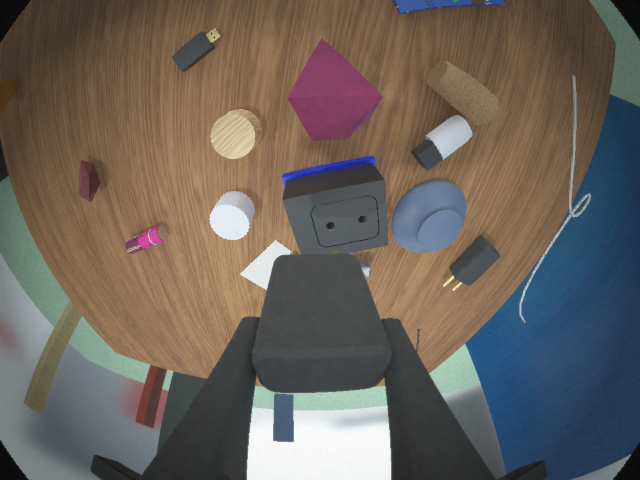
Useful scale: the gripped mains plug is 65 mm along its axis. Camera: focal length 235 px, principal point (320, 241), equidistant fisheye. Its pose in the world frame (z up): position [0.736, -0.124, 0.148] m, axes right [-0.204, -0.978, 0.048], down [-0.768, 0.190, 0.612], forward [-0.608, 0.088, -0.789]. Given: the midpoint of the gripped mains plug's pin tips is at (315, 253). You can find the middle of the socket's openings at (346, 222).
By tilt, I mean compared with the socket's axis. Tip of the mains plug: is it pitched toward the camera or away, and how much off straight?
Away, 13°
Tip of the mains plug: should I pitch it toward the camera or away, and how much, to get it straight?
Toward, 13°
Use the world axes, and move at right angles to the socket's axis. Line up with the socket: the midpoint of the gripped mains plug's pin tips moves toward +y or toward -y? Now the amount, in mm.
-y, 18.0 mm
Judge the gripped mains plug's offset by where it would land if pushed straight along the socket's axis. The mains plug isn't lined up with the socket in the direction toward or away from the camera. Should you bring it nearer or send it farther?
Farther
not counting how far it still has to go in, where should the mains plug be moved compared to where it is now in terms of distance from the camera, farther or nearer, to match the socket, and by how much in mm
farther, 6.3 mm
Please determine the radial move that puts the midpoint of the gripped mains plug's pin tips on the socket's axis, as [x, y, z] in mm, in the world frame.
[-7.3, -18.0, 0.0]
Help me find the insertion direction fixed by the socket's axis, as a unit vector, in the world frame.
[0.00, 0.00, -1.00]
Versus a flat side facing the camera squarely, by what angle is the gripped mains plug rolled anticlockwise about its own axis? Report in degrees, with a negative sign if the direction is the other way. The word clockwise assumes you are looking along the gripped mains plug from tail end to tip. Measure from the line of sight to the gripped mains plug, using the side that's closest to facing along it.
-2
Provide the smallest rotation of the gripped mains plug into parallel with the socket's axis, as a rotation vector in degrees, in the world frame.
[-3, -13, 0]
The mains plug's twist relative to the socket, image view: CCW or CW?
CW
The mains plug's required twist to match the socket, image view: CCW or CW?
CCW
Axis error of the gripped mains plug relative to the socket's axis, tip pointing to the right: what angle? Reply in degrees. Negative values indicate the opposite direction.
-2
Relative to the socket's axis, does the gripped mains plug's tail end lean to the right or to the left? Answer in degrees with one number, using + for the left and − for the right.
-2
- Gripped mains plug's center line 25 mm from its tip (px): (317, 285)
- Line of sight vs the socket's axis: 34 degrees
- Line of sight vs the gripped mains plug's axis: 28 degrees
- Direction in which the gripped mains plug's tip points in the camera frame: [-0.05, -0.42, 0.91]
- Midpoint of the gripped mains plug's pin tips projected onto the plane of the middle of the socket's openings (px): (313, 218)
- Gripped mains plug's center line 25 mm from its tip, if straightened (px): (317, 296)
